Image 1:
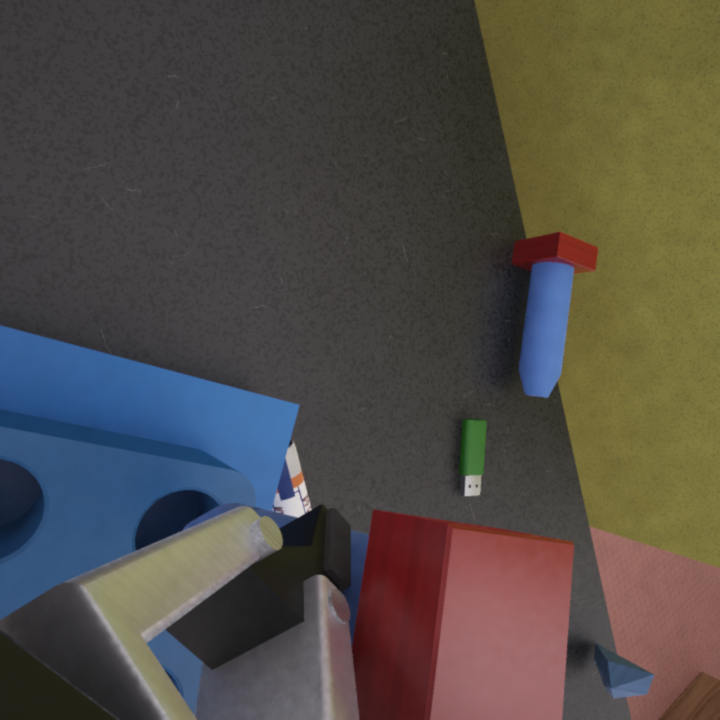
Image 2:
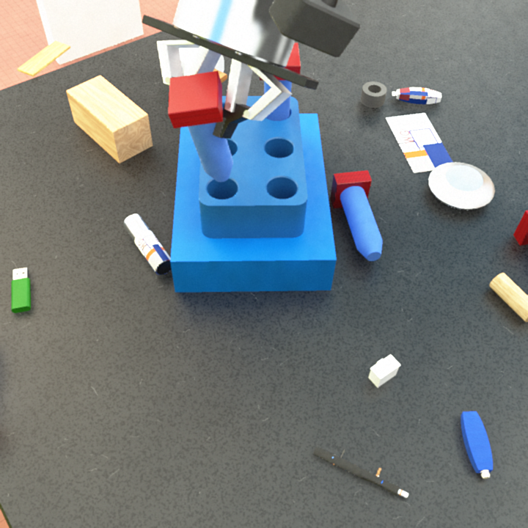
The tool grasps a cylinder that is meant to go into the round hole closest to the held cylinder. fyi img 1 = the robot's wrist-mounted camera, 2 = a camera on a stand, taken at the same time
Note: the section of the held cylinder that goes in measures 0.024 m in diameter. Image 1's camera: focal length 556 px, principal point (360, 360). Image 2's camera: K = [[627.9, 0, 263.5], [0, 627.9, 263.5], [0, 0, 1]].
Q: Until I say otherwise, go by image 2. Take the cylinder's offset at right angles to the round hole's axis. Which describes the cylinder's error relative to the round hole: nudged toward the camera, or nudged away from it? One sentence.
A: It's nudged toward the camera.
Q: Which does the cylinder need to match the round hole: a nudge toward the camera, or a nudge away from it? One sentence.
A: It needs a nudge away from the camera.
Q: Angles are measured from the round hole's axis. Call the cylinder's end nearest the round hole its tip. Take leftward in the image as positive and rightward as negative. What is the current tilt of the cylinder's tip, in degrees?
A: -11°
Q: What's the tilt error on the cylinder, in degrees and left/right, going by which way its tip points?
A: 11° right
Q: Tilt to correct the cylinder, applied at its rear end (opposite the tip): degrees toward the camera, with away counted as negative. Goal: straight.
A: -8°
